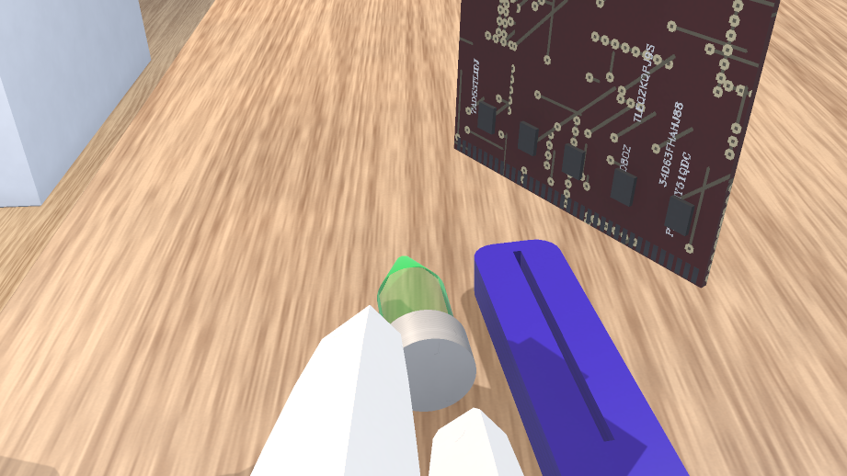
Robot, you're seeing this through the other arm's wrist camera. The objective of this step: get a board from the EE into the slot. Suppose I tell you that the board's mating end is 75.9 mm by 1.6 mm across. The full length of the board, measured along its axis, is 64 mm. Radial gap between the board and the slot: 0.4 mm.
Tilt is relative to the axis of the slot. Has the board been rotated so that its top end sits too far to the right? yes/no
yes
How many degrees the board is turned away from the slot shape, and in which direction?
29° counterclockwise
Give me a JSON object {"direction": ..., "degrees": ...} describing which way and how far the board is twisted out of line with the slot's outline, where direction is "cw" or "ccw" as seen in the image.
{"direction": "ccw", "degrees": 29}
